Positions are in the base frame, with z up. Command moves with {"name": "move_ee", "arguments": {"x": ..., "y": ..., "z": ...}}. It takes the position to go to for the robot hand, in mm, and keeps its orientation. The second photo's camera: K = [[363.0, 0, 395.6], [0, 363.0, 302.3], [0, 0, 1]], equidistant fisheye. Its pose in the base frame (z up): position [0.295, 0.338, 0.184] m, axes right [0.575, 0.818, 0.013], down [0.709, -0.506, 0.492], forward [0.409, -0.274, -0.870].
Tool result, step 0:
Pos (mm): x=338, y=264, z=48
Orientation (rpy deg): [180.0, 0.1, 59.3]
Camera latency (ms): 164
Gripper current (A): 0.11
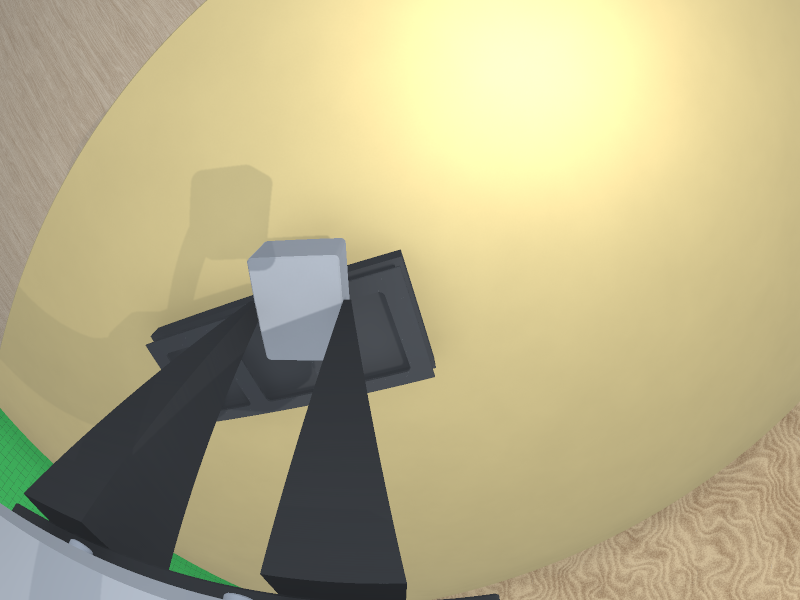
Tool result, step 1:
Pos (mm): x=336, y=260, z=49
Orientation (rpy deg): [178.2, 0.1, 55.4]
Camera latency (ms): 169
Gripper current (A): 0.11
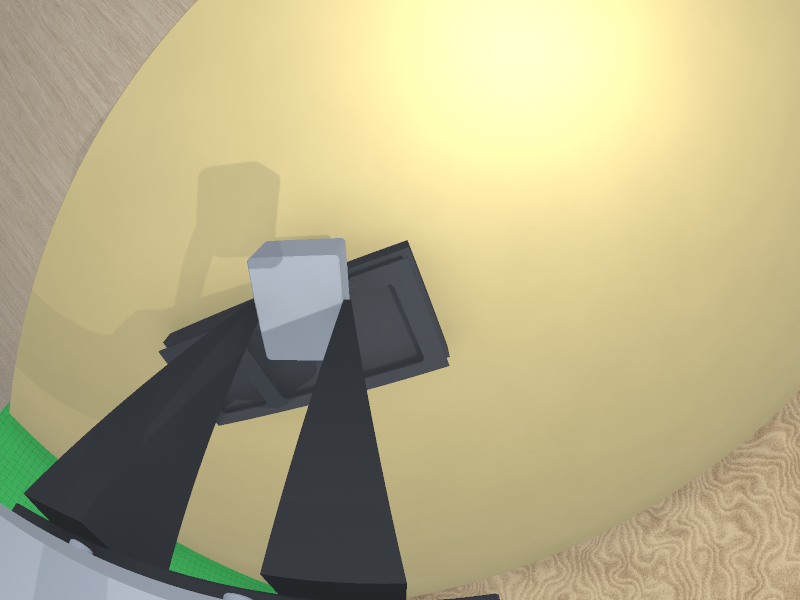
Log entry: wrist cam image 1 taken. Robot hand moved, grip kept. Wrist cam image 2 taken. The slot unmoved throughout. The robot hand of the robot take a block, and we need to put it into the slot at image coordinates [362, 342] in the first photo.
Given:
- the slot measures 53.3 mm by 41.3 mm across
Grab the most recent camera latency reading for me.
169 ms
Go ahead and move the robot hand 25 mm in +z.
{"name": "move_ee", "arguments": {"x": 336, "y": 260, "z": 74}}
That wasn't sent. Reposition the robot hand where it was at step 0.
{"name": "move_ee", "arguments": {"x": 338, "y": 264, "z": 48}}
